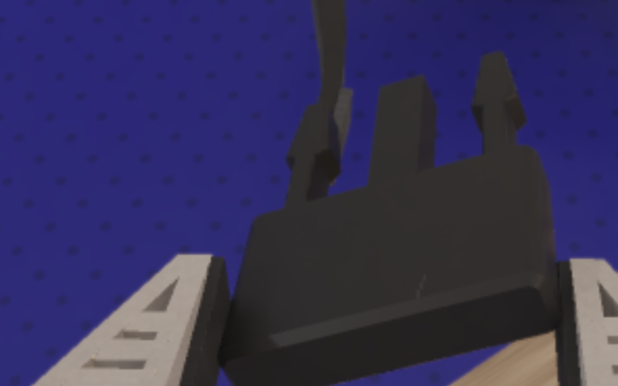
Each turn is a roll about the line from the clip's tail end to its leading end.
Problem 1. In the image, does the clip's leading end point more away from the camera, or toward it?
away
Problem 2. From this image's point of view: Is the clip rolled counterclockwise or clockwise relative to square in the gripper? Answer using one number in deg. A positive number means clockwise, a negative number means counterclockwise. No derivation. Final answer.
-18.8
